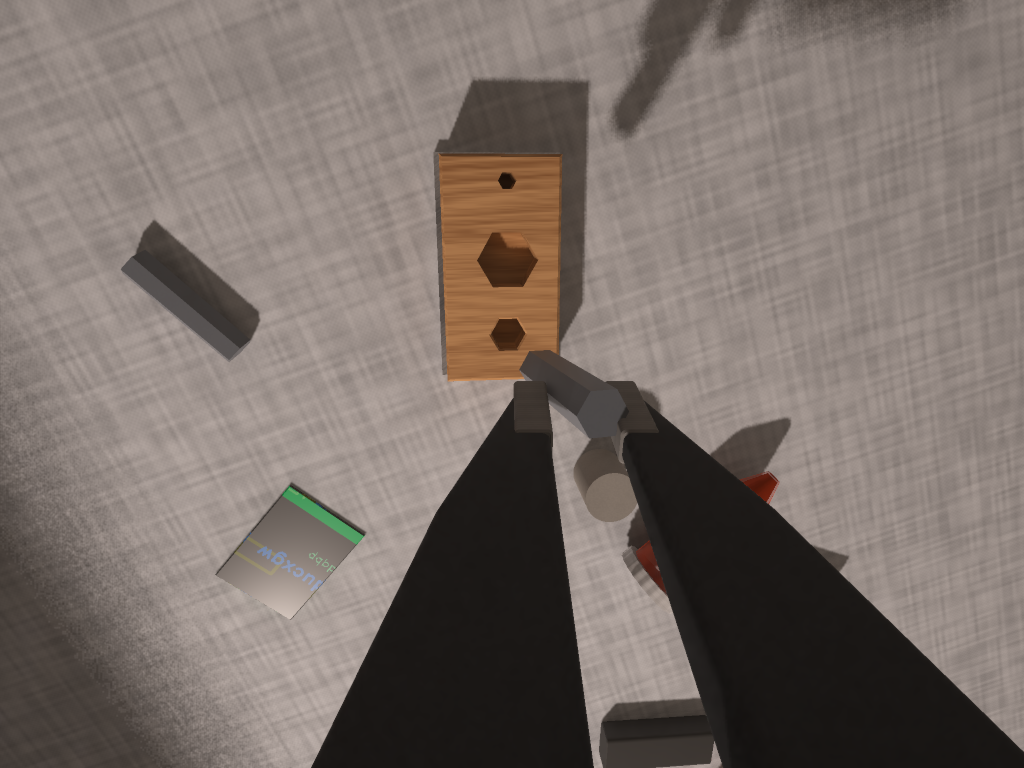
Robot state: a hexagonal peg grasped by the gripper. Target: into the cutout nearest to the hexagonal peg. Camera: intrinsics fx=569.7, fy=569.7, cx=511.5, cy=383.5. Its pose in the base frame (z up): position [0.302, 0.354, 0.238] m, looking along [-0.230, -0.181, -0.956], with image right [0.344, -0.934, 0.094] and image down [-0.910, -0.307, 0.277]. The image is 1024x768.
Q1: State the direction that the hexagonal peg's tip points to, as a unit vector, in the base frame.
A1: [-0.08, 0.14, -0.99]
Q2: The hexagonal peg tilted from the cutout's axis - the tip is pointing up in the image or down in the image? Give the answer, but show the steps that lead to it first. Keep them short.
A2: Tip at (539, 368)
30 mm back along its center line: (573, 392)
If it were straight, that would be at (555, 397)
The difference has a component of 3.3 px up in the image
At about 3.66 px/mm, that's 3.3 / 3.66 = 0.9 mm
Its rear end leans asin(0.9 / 30) = 2° that way, so its tip points down in the image
So: down
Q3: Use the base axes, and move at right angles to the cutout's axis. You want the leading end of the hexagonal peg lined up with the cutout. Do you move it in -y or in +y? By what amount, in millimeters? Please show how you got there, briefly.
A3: Move right ≈ -5.8 mm, along [0.35, -0.94, 0.00]
Move down in the image ≈ -2.4 mm, along [-0.94, -0.35, 0.00]
y: -5.8 × -0.94 + -2.4 × -0.35 = 6.3 mm
So: +y, 6.3 mm
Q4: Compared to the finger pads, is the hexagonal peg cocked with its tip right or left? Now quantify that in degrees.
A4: left, 15 degrees
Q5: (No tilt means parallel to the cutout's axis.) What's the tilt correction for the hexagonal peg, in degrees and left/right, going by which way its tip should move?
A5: 9° right
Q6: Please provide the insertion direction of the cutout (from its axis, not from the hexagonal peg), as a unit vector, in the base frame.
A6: [0.00, 0.00, -1.00]
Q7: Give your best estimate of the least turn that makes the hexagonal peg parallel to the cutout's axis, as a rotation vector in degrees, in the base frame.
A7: [-8, -5, 0]
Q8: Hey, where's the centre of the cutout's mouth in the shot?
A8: (508, 334)
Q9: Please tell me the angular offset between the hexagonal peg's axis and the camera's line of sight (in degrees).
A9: 22 degrees
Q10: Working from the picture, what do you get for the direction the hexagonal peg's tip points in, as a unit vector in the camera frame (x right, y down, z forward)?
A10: [-0.26, -0.24, 0.94]
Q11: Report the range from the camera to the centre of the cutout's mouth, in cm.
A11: 21.9 cm
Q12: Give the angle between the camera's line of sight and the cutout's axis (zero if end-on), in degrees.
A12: 12 degrees
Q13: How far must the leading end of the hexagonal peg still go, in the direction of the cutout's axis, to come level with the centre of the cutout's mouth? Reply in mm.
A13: Unclear from nearly end-on: probably 33 to 56 mm. A look from the side would help.
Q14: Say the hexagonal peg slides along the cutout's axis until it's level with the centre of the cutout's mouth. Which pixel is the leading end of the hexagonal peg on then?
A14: (523, 339)
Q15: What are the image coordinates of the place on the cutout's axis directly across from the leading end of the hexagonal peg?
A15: (520, 361)
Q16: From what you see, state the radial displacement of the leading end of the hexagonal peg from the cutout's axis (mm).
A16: 6.3 mm
